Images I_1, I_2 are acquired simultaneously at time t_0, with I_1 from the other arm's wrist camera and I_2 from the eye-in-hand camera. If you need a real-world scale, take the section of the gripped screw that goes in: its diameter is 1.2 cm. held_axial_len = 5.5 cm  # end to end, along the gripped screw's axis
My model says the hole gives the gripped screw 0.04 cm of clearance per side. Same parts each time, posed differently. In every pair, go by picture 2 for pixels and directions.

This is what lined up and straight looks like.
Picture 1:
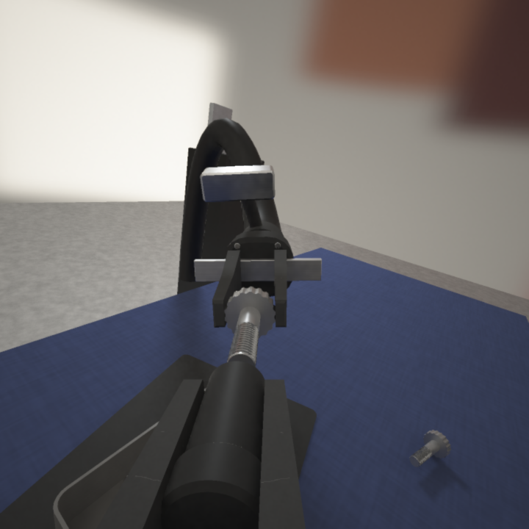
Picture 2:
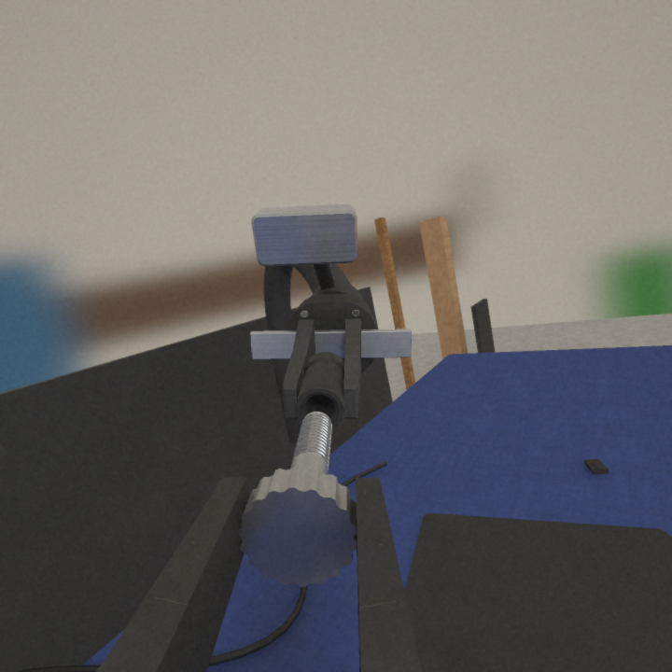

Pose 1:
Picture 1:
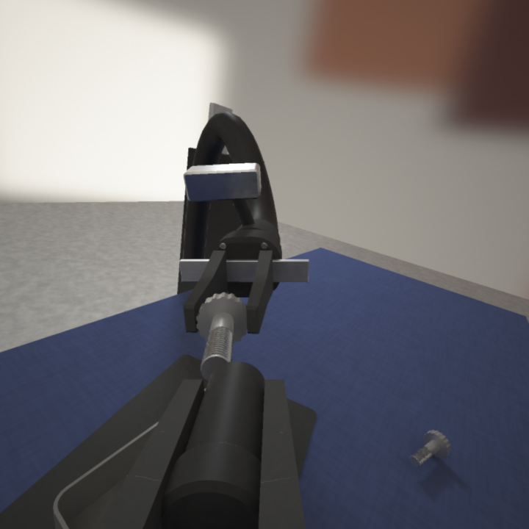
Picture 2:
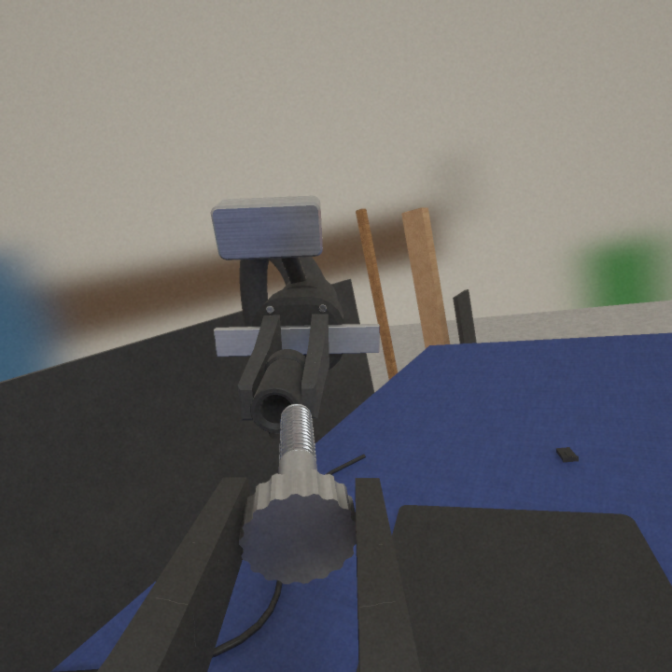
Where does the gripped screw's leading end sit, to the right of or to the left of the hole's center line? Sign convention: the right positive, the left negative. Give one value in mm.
8
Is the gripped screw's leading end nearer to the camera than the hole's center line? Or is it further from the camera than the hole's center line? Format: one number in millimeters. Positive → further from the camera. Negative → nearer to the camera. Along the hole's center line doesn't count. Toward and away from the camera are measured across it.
-4
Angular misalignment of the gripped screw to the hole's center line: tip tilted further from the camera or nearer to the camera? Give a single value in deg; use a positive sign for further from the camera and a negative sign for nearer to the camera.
-2

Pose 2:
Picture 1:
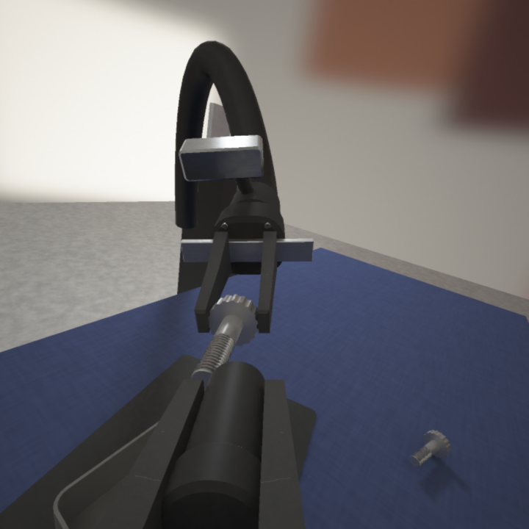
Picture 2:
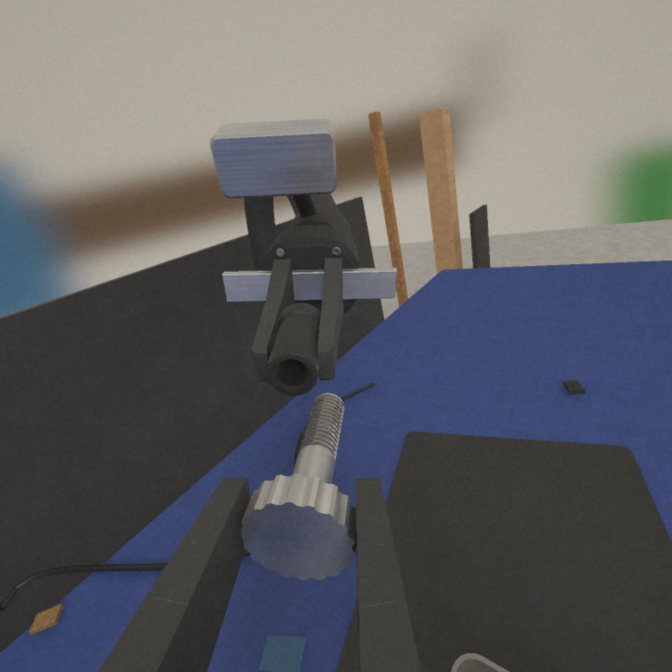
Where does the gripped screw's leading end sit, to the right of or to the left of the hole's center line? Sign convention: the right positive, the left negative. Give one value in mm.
16
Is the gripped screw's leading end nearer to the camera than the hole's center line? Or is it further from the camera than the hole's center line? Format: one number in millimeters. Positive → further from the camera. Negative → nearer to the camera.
4
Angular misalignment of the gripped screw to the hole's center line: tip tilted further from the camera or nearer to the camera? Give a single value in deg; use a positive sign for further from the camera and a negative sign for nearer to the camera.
2

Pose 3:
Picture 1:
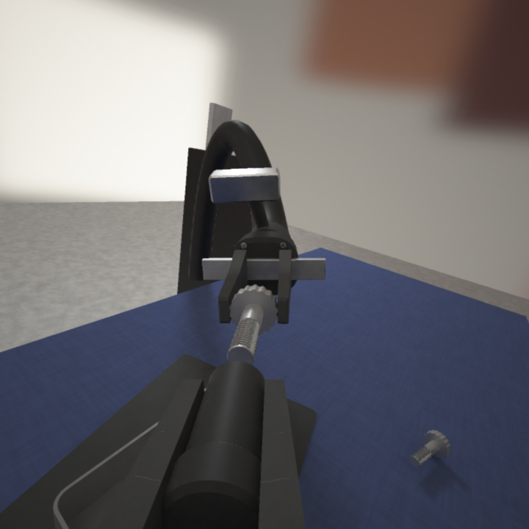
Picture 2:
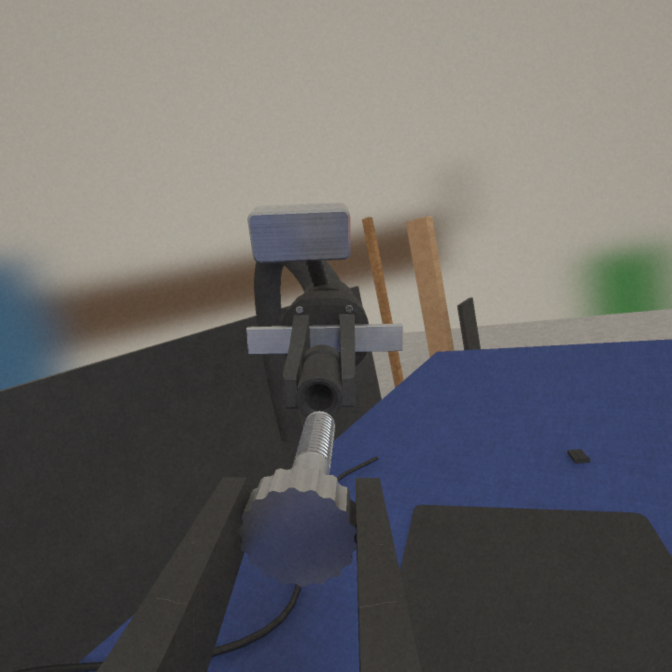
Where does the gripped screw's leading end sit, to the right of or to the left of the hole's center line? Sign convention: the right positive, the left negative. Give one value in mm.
1
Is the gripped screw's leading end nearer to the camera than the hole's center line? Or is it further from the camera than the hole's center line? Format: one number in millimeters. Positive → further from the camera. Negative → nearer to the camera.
1
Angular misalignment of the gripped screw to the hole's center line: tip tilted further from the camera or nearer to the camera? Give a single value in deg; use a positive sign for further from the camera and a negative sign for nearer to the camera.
0

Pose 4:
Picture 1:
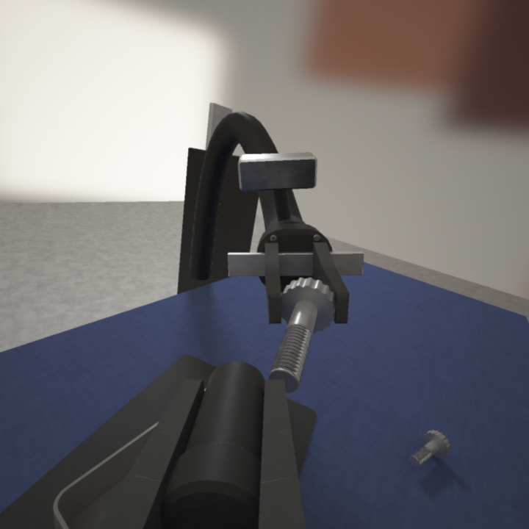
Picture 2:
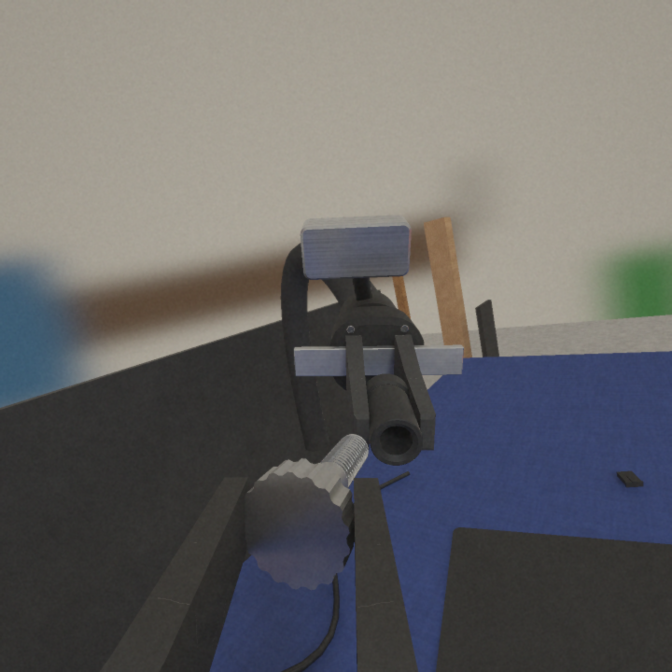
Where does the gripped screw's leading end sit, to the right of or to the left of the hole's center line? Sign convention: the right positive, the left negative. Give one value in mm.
-16
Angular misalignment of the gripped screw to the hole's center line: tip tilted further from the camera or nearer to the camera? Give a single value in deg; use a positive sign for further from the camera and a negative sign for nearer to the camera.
13
